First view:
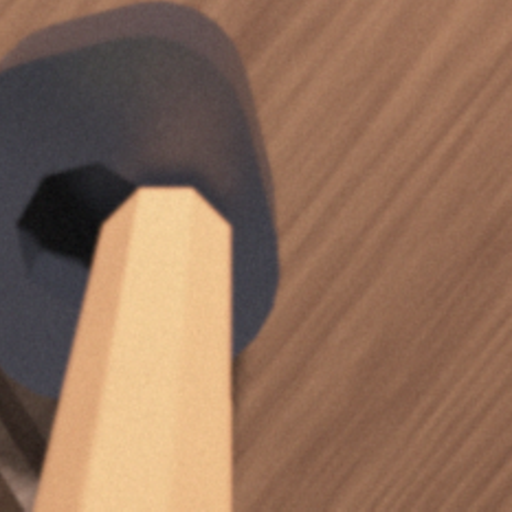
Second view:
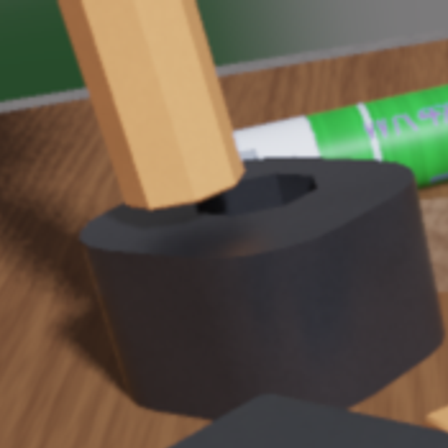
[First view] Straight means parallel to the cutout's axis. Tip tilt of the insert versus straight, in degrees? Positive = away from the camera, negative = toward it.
-3°

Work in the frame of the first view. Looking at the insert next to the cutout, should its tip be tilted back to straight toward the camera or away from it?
Its tip should be tilted back away from the camera.

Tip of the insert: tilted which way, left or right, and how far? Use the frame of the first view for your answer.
2° to the left

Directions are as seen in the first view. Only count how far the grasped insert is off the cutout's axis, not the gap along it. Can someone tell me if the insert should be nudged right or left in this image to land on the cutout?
It should be nudged left.

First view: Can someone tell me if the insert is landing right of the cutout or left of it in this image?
It's landing right of it.
